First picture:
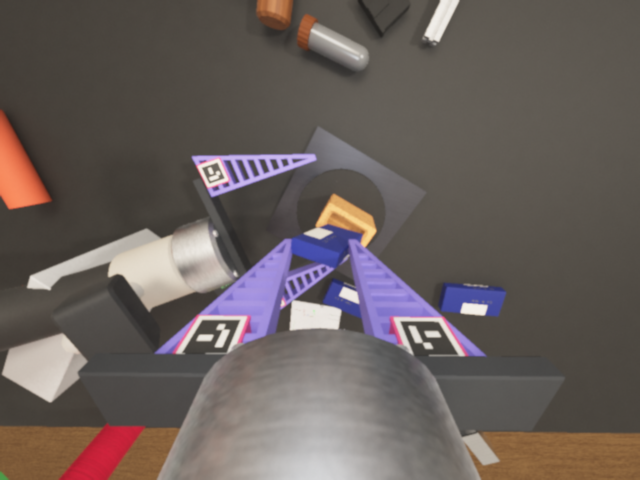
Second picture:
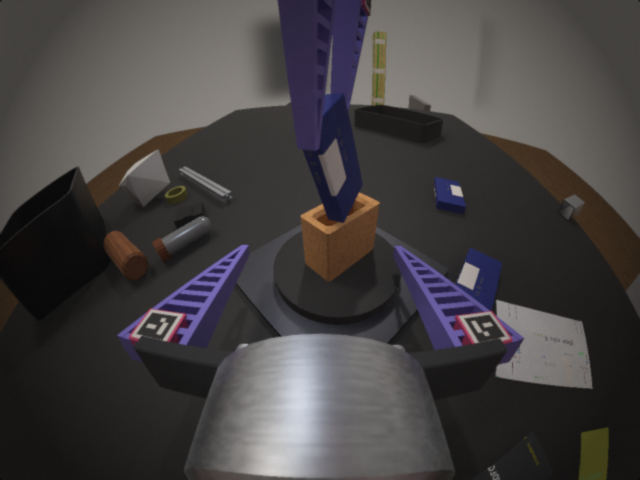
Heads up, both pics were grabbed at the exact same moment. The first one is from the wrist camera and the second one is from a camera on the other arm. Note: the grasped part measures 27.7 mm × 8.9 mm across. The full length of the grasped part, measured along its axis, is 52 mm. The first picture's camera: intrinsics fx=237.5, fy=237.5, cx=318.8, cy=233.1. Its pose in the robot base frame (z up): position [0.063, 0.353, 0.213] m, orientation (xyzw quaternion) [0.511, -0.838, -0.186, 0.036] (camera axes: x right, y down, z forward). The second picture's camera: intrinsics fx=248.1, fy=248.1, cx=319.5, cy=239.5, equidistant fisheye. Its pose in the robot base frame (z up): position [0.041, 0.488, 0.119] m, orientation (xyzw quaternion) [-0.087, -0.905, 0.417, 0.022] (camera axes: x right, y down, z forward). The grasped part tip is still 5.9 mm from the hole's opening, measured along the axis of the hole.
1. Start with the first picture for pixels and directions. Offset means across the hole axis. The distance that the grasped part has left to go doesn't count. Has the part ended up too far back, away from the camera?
Yes
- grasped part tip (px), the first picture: x=343, y=234
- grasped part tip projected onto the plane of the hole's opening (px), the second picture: x=346, y=211

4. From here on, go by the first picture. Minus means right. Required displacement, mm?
-1.3 mm

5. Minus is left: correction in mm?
1.3 mm
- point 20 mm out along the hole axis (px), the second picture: x=342, y=174

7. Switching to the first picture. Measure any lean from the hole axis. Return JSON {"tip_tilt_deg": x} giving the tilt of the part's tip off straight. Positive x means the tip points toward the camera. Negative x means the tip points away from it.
{"tip_tilt_deg": -8}

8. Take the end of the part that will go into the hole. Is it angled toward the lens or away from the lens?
Away from the lens
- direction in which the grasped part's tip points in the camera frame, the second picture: [0.25, 0.57, 0.78]
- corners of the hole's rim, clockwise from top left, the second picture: x=314, y=216, x=352, y=195, x=366, y=202, x=328, y=224

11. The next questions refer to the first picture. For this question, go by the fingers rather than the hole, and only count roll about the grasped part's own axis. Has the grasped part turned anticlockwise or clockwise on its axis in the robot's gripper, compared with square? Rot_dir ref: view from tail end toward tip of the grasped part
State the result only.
clockwise
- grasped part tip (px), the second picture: x=346, y=201
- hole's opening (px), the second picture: x=341, y=208
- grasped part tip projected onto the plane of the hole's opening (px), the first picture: x=343, y=231
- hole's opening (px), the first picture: x=345, y=228

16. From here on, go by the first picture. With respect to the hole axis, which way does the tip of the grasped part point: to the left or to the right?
right

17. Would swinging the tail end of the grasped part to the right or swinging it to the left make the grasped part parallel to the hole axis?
right

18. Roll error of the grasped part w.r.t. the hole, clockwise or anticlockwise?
anticlockwise

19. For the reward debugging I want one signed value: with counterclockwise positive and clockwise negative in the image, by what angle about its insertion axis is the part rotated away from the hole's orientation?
20°
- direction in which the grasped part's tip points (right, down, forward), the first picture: [0.40, -0.18, 0.90]
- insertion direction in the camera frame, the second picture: [0.03, 0.76, 0.65]
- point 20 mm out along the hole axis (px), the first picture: x=344, y=238
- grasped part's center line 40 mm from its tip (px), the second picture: x=327, y=133
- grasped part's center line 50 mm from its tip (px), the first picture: x=314, y=252
